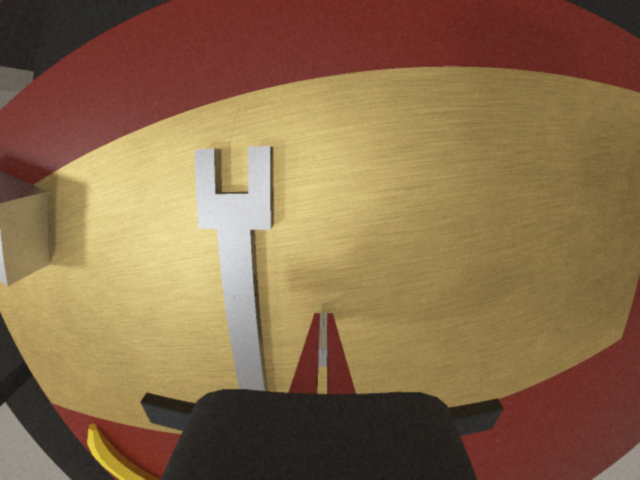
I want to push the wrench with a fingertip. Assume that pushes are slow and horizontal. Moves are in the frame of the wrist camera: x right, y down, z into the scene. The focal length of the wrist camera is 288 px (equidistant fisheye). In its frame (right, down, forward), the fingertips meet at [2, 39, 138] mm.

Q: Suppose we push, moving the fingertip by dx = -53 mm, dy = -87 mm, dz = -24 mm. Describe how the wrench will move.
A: It slides, and turns counterclockwise by about 15° (seen from above).

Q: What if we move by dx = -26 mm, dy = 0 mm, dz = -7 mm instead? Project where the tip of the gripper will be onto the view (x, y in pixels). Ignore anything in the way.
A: [268, 322]
